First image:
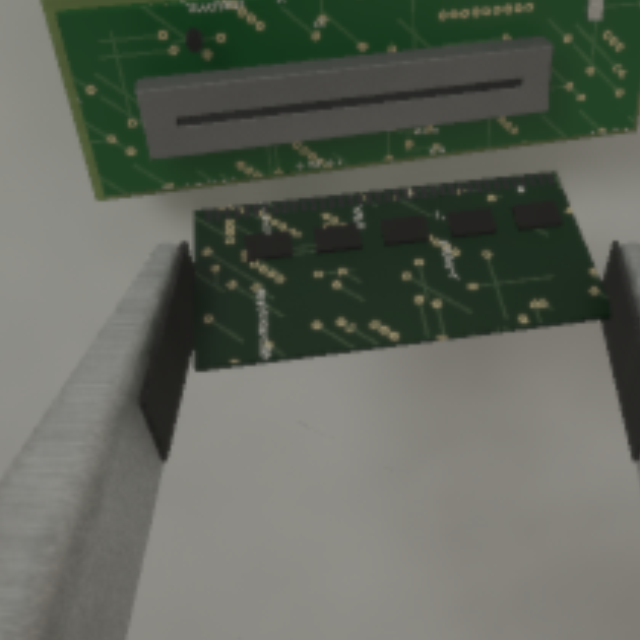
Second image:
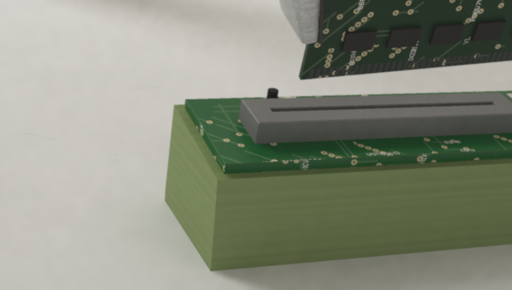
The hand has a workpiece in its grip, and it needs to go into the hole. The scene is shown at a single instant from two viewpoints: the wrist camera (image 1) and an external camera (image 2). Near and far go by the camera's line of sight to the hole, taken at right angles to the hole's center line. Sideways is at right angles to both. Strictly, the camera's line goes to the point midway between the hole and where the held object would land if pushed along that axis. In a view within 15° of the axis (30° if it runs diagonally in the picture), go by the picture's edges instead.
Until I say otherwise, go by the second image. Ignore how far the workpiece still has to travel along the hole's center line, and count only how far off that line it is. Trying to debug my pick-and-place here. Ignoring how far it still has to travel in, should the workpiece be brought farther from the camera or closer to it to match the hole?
Farther
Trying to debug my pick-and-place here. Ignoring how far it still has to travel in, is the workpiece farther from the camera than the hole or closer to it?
Closer
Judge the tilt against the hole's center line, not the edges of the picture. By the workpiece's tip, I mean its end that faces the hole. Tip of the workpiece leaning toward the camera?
No
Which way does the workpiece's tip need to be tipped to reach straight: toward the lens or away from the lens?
Toward the lens, by 15°.
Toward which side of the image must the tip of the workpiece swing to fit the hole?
Right
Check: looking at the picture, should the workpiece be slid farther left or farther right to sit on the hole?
Farther left
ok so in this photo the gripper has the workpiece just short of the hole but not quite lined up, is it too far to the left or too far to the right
too far to the right
